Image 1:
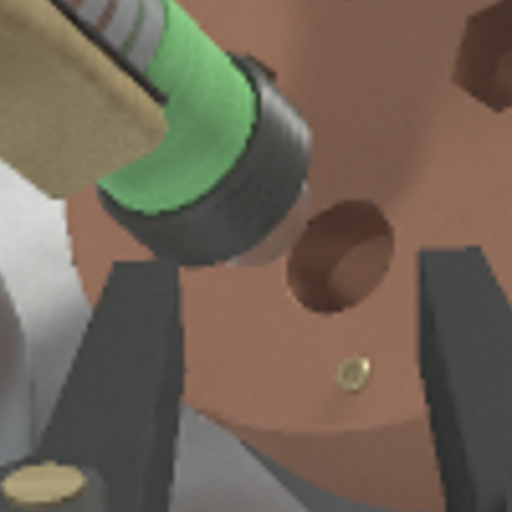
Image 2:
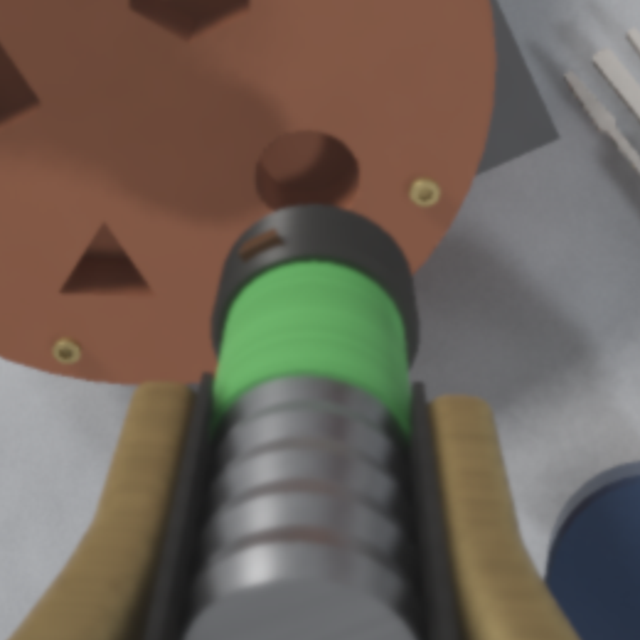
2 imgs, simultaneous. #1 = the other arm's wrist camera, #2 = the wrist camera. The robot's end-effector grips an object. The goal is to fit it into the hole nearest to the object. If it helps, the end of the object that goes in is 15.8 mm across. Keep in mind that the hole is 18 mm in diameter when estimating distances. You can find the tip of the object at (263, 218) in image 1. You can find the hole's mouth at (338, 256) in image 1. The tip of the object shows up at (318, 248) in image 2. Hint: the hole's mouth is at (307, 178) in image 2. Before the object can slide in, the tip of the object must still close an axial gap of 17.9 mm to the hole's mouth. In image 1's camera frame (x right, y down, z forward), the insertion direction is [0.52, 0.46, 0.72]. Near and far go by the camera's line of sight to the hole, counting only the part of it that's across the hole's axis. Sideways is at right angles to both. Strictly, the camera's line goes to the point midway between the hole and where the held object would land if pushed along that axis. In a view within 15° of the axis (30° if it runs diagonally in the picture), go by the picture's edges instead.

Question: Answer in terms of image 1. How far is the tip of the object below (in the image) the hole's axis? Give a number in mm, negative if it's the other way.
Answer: 2.8
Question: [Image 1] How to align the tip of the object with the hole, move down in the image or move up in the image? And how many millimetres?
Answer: 2.8 mm up
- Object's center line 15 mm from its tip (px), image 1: (207, 164)
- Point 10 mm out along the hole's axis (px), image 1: (303, 226)
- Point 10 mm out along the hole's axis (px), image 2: (307, 208)
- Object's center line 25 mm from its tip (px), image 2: (314, 350)
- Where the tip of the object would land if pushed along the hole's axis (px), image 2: (317, 190)
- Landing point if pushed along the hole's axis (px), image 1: (327, 272)
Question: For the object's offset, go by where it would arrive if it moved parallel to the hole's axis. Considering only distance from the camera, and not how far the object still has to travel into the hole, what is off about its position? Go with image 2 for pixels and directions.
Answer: It is too far from the camera
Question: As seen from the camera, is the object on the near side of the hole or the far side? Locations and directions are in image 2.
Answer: far
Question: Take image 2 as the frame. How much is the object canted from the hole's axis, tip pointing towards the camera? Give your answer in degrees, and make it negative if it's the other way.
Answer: -3
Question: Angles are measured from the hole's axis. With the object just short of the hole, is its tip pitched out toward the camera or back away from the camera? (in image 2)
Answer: Back away from the camera
